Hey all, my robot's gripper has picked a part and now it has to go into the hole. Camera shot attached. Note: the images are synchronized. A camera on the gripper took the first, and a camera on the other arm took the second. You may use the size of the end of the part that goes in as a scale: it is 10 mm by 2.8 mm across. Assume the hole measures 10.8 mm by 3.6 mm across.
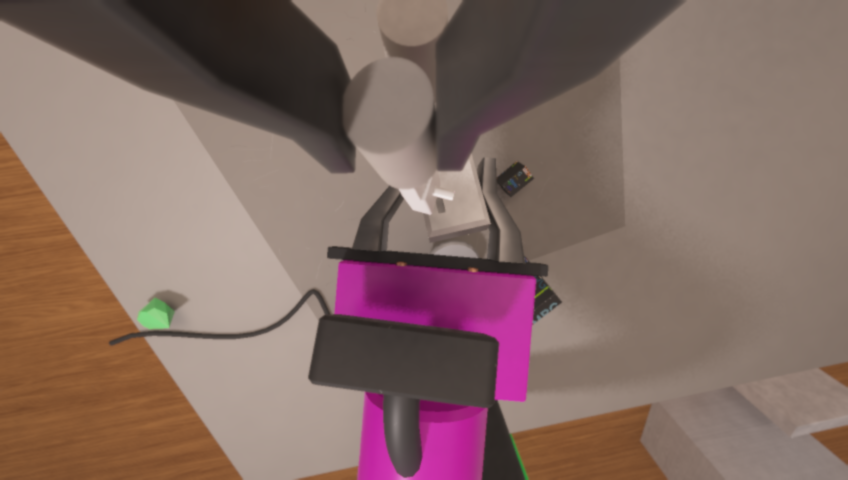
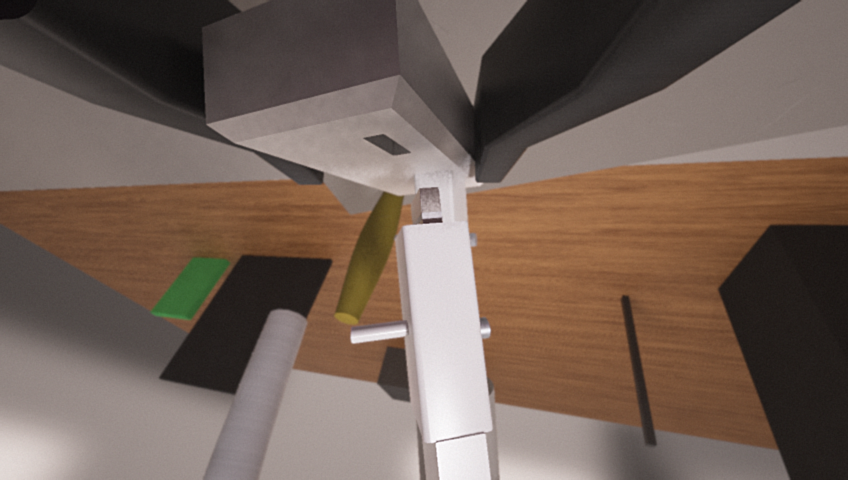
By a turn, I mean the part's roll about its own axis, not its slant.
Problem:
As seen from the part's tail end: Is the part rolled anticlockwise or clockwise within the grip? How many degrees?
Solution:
Clockwise, 17°
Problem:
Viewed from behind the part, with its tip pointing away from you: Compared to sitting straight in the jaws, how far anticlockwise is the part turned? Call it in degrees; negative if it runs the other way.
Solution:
-17
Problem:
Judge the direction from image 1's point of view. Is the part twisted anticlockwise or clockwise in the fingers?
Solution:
Clockwise
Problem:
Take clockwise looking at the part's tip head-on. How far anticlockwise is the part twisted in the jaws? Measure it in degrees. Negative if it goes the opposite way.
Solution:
17
